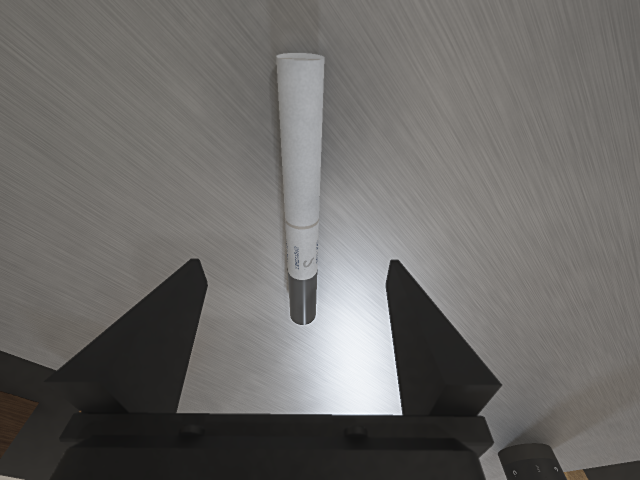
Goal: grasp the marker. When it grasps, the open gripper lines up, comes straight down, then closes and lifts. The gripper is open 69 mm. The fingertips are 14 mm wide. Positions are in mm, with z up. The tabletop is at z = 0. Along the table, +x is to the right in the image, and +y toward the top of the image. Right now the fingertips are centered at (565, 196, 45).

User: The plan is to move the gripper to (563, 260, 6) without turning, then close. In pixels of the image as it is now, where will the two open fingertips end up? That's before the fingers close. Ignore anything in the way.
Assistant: (188, 58) and (391, 57)

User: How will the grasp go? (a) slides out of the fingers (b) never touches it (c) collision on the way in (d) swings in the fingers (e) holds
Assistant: e

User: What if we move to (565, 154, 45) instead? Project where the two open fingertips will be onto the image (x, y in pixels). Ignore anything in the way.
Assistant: (226, 334) and (374, 335)

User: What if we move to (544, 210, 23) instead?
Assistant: (160, 207) and (331, 207)

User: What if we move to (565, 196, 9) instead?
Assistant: (227, 215) and (374, 215)
